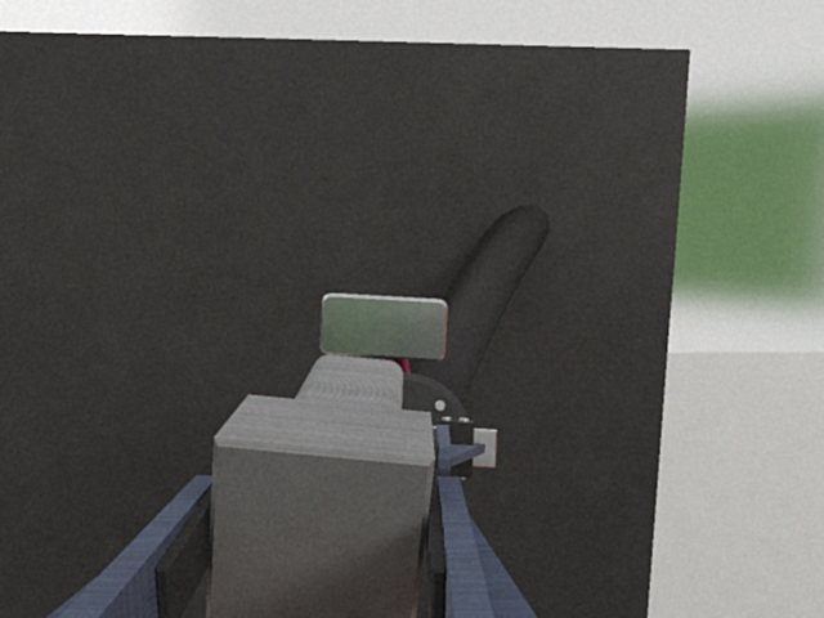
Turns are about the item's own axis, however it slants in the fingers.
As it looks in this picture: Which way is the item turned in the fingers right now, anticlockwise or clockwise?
clockwise

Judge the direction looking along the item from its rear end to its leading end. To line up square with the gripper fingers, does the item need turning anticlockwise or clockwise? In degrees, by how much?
anticlockwise, 5°
